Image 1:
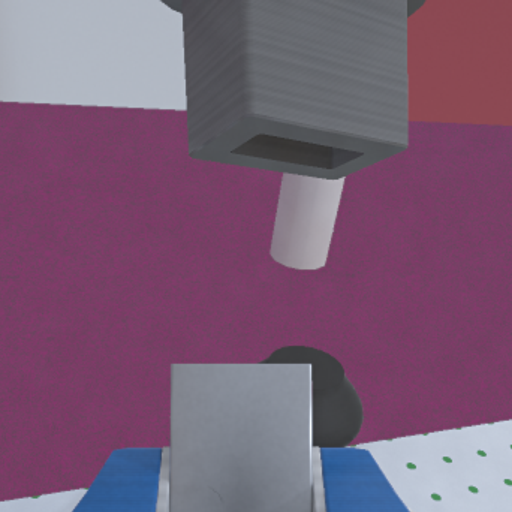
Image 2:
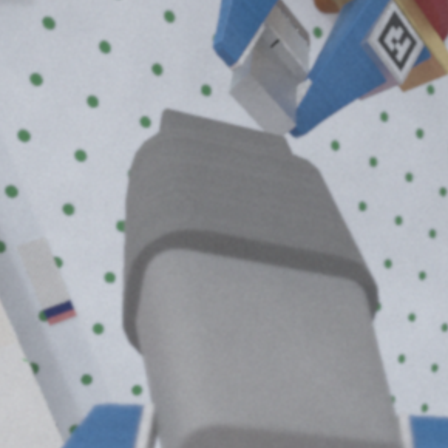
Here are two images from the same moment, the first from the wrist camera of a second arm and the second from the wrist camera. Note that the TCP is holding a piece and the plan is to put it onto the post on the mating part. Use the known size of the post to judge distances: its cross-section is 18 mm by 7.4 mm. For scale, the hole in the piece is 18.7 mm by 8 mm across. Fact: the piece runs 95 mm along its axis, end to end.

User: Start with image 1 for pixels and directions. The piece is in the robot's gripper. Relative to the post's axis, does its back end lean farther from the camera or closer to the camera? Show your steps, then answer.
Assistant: Leading end at (298,153)
10 mm back along its center line: (296,79)
If it were straight, that would be at (298,88)
The difference has a component of 9.9 px closer to the camera
At about 4.63 px/mm, that's 9.9 / 4.63 = 2.1 mm
Its back end leans asin(2.1 / 10) = 12° that way, so its leading end points farther from the camera
Answer: closer
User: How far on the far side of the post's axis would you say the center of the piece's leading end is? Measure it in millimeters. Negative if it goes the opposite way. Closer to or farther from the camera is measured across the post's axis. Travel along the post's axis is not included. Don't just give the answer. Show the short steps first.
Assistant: Image 1: leading end at (298,153), post at (241,370)
Image 2: leading end at (218,160), post at (262,109)
Let g be the gap along the axis, d the offset away from image 1's camera, and s the offset to the right in image 1
s ≈ 8.0 mm
In image 1 it looks 31.2 mm out along the axis: 0.98 g - 0.22 d + 0.01 s = 31.2
In image 2 it looks 11.5 mm out along the axis: 0.42 g + 0.65 d - 0.63 s = 11.5
Solving: g = 32.7 mm, d = 4.3 mm
Answer: 4.3
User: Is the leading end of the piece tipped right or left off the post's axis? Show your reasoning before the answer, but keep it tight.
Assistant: Leading end at (298,153)
10 mm back along its center line: (296,79)
If it were straight, that would be at (298,88)
The difference has a component of 2.2 px left
At about 6.95 px/mm, that's 2.2 / 6.95 = 0.3 mm
Its back end leans asin(0.3 / 10) = 2° that way, so its leading end points right
Answer: right
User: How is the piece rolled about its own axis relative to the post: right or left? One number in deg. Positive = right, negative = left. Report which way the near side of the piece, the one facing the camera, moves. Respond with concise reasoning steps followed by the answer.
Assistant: Across its leading end, its midline runs from (214,138) to (371,165)
Matched to the post, that would run from (202,157) to (394,149)
So it's rolled about 31° right
Answer: 31
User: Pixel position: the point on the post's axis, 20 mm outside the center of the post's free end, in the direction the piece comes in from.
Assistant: (241,226)
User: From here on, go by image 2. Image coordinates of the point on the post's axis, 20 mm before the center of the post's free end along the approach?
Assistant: (258,147)
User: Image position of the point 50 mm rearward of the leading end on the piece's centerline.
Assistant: (244,277)
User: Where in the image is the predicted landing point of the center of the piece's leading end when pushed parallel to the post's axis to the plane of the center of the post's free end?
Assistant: (229,95)
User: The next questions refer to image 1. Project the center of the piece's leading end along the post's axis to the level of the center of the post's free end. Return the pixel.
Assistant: (300,376)
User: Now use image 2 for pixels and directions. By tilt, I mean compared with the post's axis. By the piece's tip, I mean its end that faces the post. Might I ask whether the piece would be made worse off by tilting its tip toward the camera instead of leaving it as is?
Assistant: No
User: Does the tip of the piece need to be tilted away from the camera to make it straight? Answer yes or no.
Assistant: no
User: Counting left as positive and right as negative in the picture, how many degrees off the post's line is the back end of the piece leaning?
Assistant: -9°
